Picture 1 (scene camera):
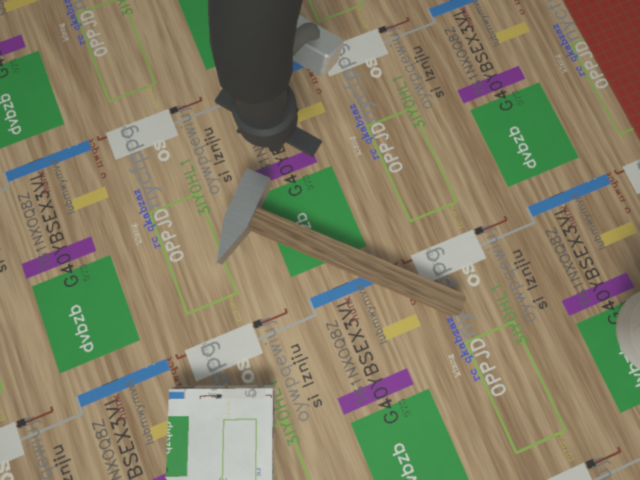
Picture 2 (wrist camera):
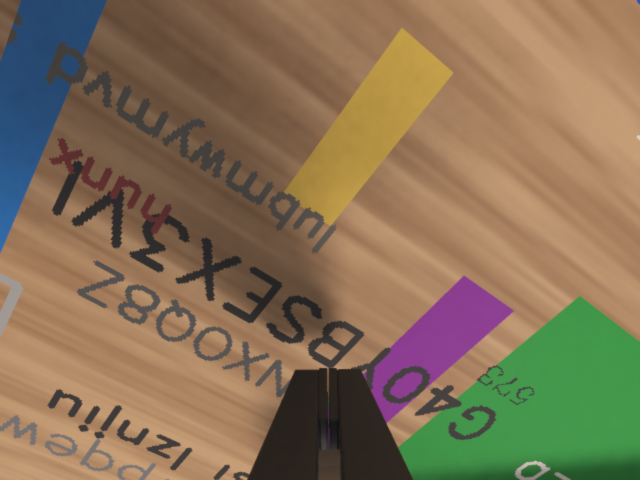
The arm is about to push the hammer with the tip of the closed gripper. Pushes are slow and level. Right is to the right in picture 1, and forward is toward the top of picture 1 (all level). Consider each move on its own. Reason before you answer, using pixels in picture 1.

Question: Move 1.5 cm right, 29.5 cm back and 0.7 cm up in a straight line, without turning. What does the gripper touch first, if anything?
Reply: Path of the gripper's tip: [274, 146] to [284, 446]
Height above the table: 1.1 cm to 1.8 cm
After 3.4 cm, a finger hits the hammer at [269, 177].
Answer: The hammer

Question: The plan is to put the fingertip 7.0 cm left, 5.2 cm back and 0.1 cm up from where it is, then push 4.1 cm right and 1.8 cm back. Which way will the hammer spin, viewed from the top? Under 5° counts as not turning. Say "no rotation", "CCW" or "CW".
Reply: Center of mass: [258, 217]
Path: [205, 195] to [245, 212]
The line of the push goes through the center of mass.
That leaves almost no lever to turn it.
Answer: no rotation
